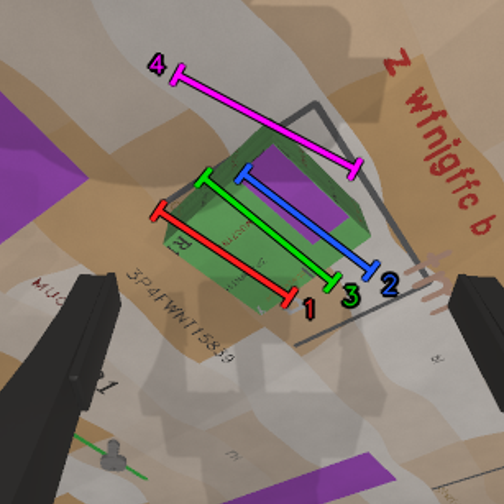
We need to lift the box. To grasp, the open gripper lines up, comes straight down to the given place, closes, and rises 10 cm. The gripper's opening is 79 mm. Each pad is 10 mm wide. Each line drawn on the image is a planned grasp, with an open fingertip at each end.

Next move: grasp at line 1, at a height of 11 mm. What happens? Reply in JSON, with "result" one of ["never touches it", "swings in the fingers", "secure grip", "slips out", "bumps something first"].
{"result": "secure grip"}
